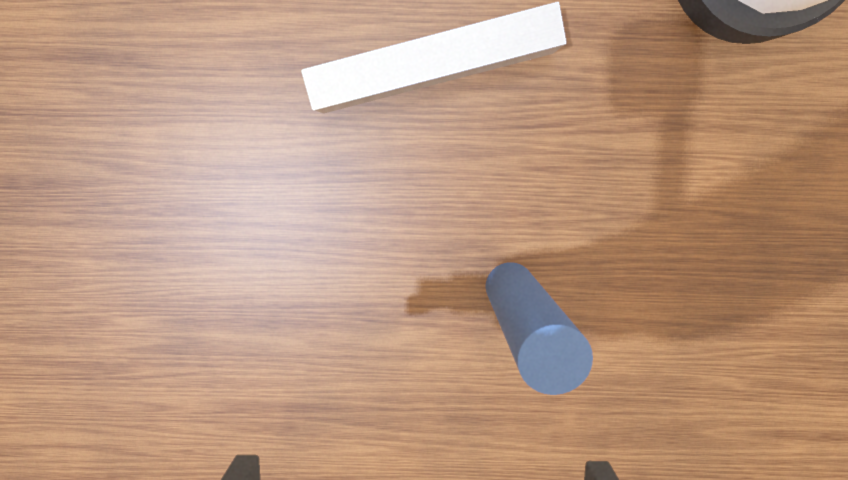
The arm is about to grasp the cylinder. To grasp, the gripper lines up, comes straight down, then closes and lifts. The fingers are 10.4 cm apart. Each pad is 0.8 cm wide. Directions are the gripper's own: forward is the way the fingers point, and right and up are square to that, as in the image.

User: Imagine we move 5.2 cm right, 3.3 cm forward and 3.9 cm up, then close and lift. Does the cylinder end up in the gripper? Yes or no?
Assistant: No

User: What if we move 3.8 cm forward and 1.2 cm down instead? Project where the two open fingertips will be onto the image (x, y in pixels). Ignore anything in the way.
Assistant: (294, 433) and (550, 438)
